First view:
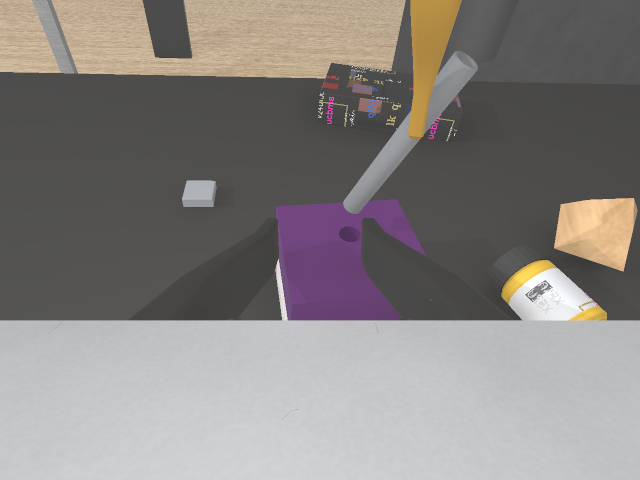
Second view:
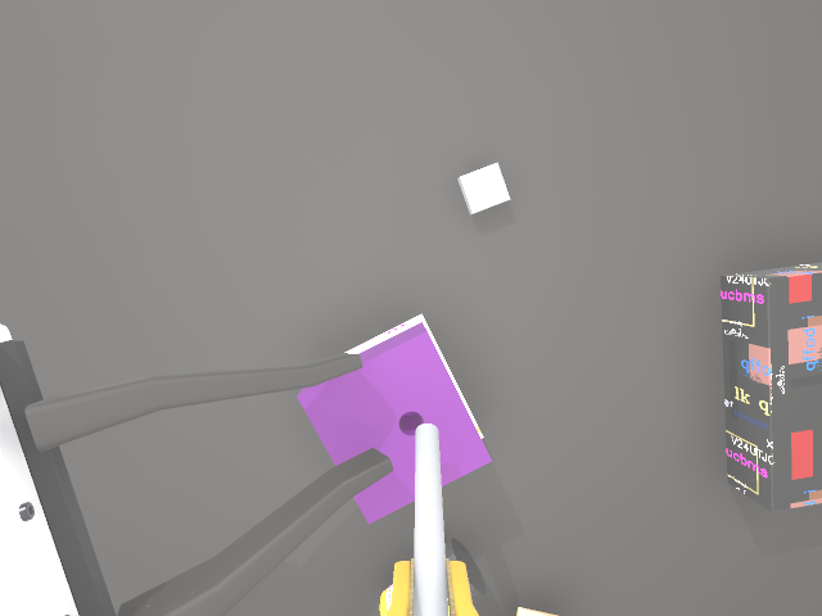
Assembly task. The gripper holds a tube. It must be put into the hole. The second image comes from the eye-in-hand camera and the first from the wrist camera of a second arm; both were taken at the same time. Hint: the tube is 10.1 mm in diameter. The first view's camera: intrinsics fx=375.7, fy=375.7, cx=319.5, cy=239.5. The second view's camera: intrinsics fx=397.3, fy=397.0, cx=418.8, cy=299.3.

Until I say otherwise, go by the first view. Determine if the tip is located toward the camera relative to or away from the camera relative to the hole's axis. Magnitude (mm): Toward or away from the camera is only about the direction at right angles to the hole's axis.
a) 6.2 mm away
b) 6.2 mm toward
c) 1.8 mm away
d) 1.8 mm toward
a

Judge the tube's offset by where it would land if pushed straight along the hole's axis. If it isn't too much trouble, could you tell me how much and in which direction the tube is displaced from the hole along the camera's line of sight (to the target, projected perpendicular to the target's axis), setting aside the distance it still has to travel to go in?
6.2 mm away from the camera

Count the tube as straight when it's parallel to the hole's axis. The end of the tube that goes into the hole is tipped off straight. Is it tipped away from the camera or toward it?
away

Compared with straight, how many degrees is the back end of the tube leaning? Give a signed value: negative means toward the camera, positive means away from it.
-7°
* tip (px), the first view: (351, 206)
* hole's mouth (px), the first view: (349, 234)
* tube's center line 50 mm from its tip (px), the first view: (407, 135)
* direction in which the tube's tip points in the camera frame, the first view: [-0.40, 0.52, 0.75]
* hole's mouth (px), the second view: (411, 423)
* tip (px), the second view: (427, 431)
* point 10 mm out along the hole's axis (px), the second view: (412, 432)
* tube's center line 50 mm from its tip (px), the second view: (429, 546)
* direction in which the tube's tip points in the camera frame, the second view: [0.00, -0.46, 0.89]
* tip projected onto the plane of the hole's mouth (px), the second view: (424, 418)
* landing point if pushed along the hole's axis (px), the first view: (348, 225)

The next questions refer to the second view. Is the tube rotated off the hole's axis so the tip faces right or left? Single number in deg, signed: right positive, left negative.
8

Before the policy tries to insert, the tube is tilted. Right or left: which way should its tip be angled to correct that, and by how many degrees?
Left, 8 degrees
